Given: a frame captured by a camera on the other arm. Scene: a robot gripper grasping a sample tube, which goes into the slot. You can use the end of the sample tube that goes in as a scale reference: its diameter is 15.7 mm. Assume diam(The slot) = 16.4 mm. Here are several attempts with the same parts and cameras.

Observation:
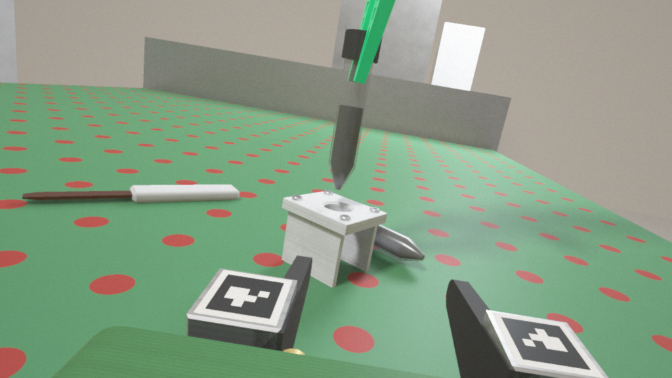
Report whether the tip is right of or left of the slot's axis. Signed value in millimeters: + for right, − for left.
-2
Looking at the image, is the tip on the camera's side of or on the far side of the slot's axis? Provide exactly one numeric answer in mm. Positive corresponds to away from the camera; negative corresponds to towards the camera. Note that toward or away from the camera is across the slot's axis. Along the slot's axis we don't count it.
4
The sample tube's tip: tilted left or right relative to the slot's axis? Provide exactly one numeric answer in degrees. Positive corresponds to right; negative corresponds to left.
0
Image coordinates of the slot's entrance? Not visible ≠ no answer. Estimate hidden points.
[338, 206]

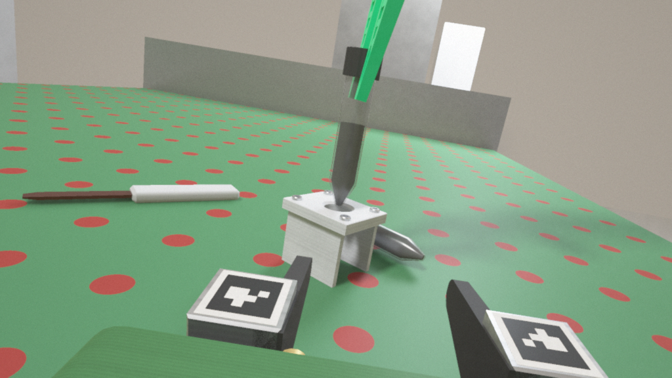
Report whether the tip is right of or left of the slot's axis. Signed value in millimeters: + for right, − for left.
0
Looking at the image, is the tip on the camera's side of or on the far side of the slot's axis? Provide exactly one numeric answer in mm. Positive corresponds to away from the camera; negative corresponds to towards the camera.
0
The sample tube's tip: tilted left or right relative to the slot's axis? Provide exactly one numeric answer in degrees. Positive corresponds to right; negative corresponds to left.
0
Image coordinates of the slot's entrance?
[338, 206]

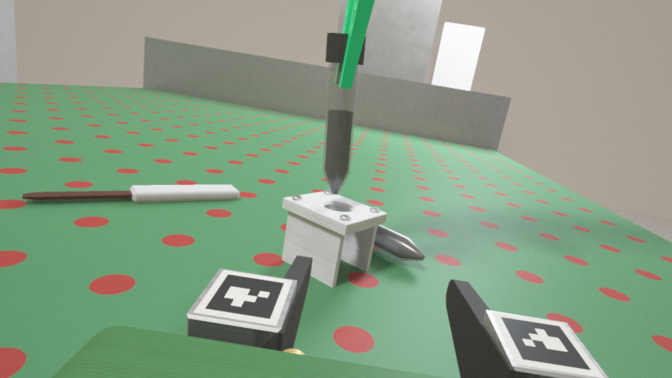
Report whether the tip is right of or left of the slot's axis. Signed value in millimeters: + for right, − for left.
-3
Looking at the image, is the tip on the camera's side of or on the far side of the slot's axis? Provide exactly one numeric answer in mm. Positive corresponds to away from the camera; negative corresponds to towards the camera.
2
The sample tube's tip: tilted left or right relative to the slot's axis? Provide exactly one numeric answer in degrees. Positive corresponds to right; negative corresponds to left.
5
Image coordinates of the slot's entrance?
[338, 206]

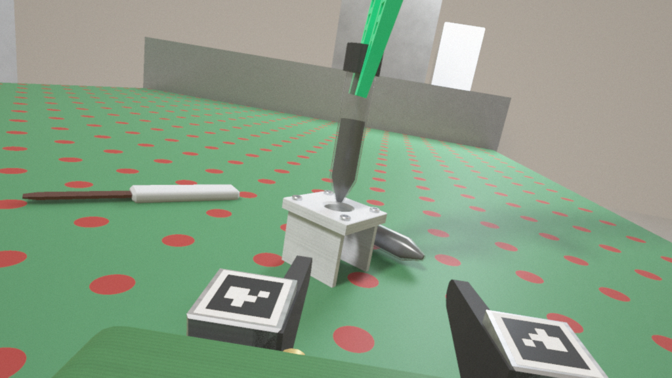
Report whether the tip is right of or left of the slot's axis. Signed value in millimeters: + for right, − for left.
0
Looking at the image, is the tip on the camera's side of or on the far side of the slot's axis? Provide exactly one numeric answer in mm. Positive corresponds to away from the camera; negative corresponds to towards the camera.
0
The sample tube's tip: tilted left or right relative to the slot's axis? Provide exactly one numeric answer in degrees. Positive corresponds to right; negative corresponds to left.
0
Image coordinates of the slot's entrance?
[338, 206]
